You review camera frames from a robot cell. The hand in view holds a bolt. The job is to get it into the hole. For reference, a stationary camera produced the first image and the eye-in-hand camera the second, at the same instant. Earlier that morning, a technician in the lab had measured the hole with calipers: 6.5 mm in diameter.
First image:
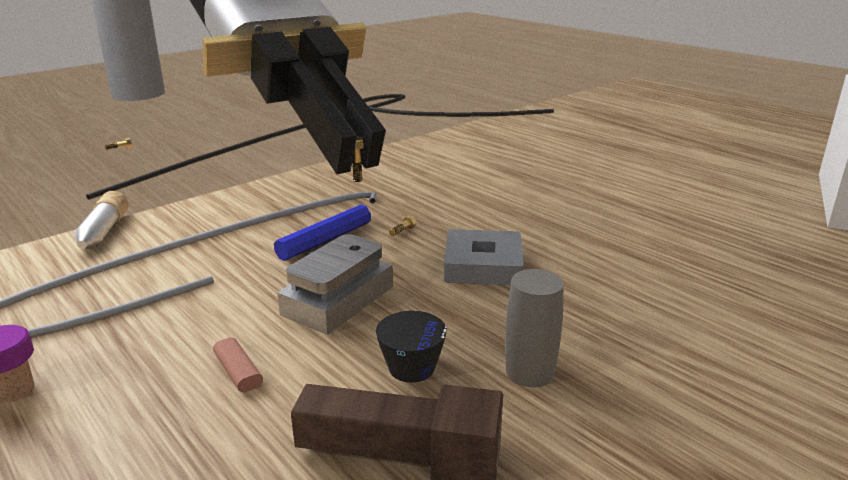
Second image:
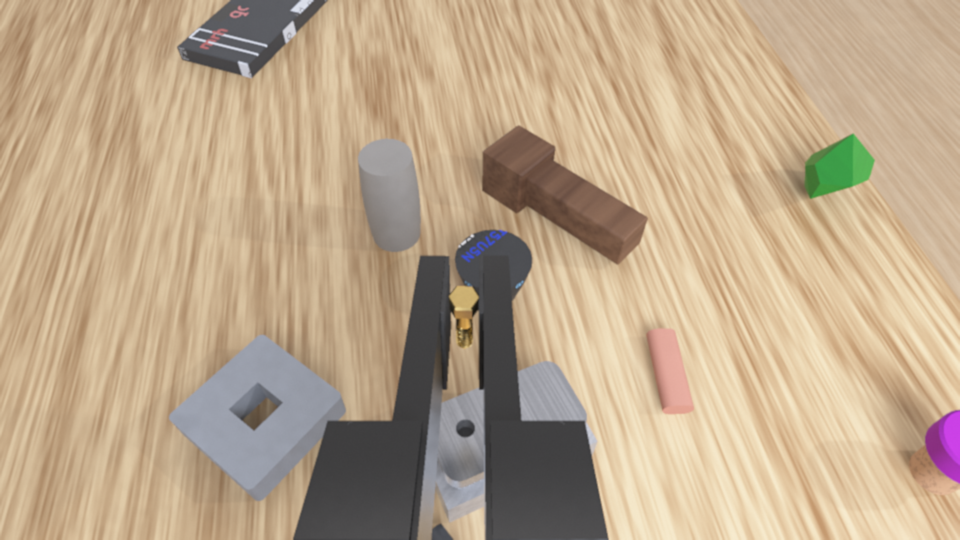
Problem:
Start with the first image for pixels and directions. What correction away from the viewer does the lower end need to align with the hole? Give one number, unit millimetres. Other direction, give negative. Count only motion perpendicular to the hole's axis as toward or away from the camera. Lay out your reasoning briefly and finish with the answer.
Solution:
The first image: lower end at (358, 180), hole at (354, 248)
The second image: lower end at (464, 341), hole at (465, 428)
Let g be the gap along the axis, d the offset away from the first image's camera, and s the offset to the right in the first image
s ≈ 3.5 mm
In the first image it looks 33.9 mm out along the axis: 0.89 g + 0.46 d = 33.9
In the second image it looks 24.5 mm out along the axis: 0.4 g - 0.81 d + 0.43 s = 24.5
Solving: g = 42.0 mm, d = -7.6 mm
Final answer: +7.6
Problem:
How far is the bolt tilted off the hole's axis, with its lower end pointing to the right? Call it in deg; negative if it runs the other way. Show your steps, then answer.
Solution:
Lower end at (358, 180)
10 mm back along its center line: (356, 162)
If it were straight, that would be at (357, 162)
The difference has a component of 0.2 px to the left
At about 2.01 px/mm, that's 0.2 / 2.01 = 0.1 mm
Its top leans asin(0.1 / 10) = 1° that way, so its lower end points to the right
Final answer: +1
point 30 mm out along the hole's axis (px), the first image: (352, 197)
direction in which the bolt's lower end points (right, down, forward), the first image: [0.01, 0.89, 0.45]
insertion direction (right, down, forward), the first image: [0.01, 0.89, 0.45]
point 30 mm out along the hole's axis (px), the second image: (464, 386)
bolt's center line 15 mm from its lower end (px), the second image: (464, 312)
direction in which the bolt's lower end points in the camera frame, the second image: [-0.01, 0.61, 0.79]
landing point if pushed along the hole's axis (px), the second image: (466, 405)
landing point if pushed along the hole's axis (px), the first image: (361, 254)
